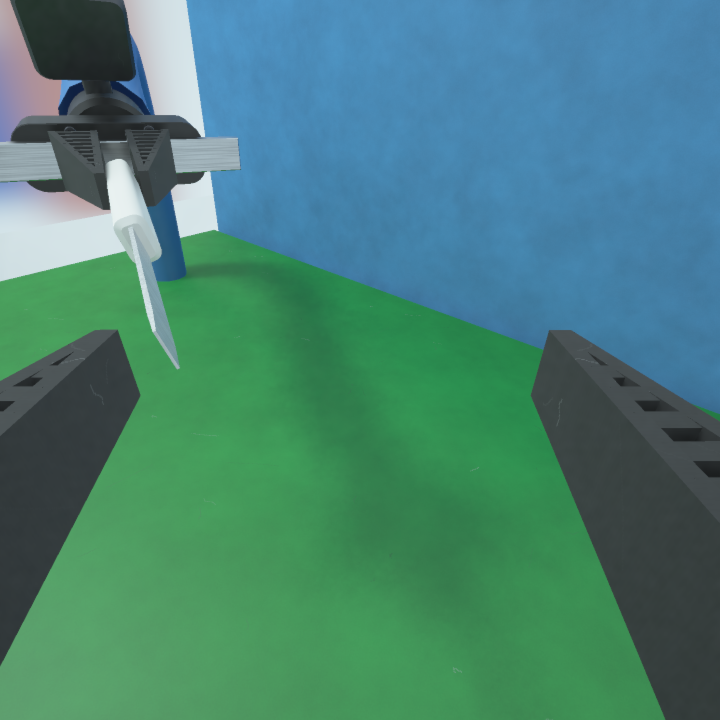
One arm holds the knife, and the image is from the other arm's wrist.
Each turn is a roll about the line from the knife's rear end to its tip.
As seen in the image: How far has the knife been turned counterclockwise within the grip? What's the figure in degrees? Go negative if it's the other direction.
15.9

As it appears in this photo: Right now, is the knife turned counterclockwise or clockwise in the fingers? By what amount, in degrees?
counterclockwise, 15.9°

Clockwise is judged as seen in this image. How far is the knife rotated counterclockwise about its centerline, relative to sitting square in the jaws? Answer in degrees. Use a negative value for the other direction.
15.9

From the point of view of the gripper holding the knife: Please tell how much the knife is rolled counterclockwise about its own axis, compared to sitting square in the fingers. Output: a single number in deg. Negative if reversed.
-15.9
